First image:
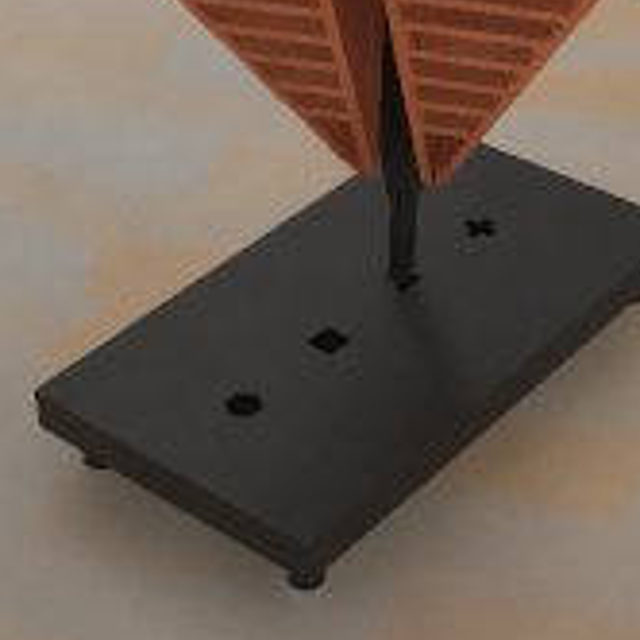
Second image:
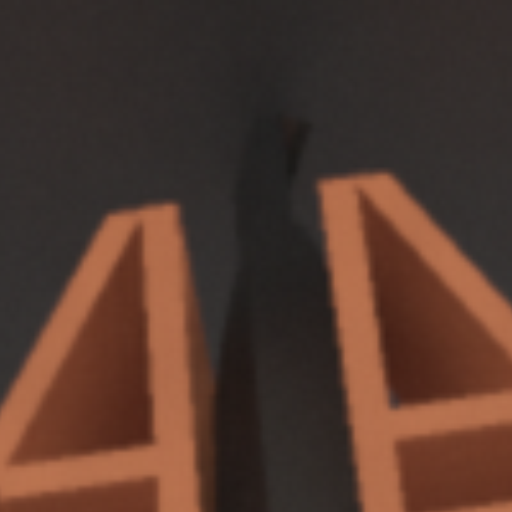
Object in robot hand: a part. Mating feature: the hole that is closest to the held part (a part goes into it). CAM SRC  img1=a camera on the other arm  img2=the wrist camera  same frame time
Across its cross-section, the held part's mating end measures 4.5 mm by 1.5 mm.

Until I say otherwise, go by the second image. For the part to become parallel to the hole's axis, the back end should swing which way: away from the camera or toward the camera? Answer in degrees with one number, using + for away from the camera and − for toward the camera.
1
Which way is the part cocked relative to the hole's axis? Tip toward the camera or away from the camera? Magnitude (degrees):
1° away
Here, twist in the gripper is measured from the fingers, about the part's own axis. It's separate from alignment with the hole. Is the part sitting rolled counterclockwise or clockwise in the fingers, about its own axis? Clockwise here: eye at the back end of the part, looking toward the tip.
clockwise
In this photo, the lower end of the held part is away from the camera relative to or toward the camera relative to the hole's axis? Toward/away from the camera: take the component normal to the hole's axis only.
toward
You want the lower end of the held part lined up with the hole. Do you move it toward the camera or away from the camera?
away
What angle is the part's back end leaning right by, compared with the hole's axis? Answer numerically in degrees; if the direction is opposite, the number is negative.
2
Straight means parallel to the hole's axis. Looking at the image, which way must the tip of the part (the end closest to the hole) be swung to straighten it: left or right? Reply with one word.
right
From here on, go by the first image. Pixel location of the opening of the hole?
[407, 282]
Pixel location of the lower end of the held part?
[401, 274]
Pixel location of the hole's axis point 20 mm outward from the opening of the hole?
[407, 164]
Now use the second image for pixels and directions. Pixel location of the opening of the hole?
[281, 160]
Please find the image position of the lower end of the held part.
[257, 155]
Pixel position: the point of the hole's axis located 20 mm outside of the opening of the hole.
[283, 331]
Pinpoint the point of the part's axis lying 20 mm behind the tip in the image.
[272, 320]
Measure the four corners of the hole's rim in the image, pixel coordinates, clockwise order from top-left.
[277, 114], [312, 124], [285, 205], [251, 196]
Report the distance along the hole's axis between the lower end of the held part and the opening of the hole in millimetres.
0.7 mm
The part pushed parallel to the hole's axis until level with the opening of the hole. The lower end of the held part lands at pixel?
[257, 149]
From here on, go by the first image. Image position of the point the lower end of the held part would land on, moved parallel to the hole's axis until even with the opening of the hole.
[401, 278]
